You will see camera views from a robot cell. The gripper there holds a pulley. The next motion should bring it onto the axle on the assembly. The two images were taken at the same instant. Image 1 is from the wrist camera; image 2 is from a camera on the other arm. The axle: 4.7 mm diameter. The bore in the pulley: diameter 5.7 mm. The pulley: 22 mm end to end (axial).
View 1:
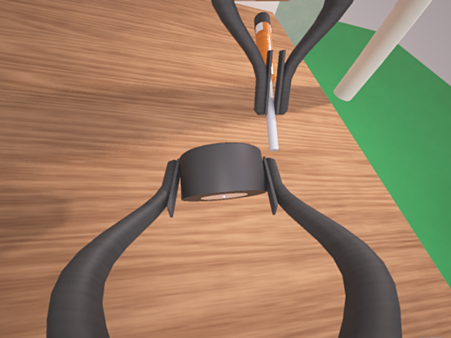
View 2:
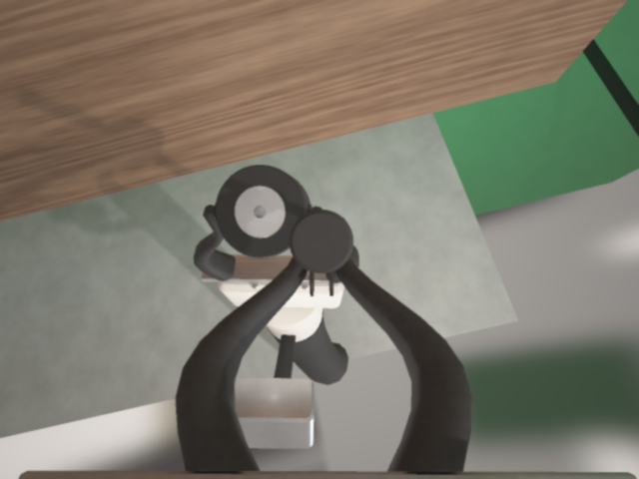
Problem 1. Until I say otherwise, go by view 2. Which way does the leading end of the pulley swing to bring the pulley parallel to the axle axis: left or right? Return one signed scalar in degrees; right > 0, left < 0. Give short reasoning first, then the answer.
Leading end at (259, 211)
20 mm back along its center line: (270, 211)
If it were straight, that would be at (267, 211)
The difference has a component of 2.7 px right
At about 1.91 px/mm, that's 2.7 / 1.91 = 1.4 mm
Its rear end leans asin(1.4 / 20) = 4° that way, so its leading end points left
Answer: 4
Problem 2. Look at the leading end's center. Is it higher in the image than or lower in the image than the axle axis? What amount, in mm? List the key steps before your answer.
Leading end at (259, 211), axle at (321, 220)
Gap along the axis ≈ 1.6 mm
Pushed straight on, it lands at (258, 211)
Its miss has a component of 8.1 px up in the image
Scale that way ≈ 2.23 px/mm
Offset = 8.1 / 2.23 = 3.6 mm
Answer: 3.6 mm higher
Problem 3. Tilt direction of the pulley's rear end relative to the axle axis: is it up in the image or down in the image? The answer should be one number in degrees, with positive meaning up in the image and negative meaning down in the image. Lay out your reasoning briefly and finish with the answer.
Leading end at (259, 211)
20 mm back along its center line: (270, 211)
If it were straight, that would be at (267, 211)
The difference has a component of 0.1 px down in the image
At about 1.92 px/mm, that's 0.1 / 1.92 = 0.1 mm
Its rear end leans asin(0.1 / 20) = 0° that way
Answer: 0
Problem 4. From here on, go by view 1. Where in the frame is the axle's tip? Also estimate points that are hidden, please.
(273, 150)
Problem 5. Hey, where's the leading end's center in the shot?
(220, 155)
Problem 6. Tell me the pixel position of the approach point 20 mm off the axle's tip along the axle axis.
(277, 188)
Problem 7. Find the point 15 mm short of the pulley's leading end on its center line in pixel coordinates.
(223, 183)
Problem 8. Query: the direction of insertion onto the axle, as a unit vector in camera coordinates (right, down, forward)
[-0.02, -0.97, 0.26]
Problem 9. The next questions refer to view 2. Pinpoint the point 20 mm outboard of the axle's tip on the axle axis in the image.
(321, 218)
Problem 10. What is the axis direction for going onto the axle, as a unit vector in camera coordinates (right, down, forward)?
[-0.01, 0.07, -1.00]
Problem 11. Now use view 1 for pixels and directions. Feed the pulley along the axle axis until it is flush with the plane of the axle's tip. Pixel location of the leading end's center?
(220, 153)
